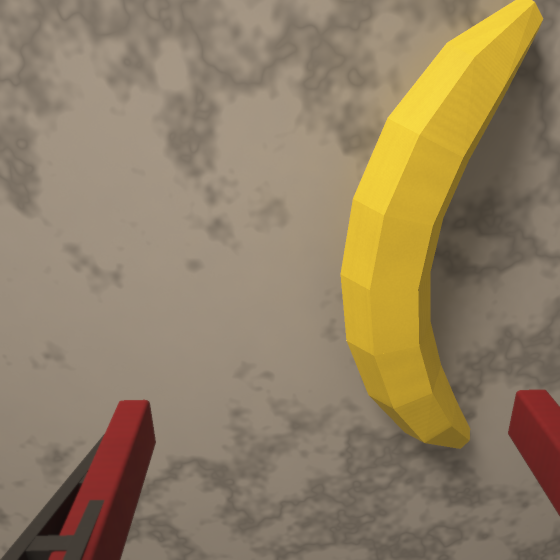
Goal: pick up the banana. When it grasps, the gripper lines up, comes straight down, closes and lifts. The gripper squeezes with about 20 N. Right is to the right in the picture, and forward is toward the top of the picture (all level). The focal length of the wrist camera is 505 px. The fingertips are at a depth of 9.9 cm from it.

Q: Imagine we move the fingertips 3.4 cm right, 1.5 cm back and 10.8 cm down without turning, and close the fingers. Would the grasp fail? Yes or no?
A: No

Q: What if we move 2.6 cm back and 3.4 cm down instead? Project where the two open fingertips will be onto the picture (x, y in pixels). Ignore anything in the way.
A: (189, 414) and (440, 407)

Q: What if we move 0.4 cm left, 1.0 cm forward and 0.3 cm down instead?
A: (131, 367) and (493, 358)
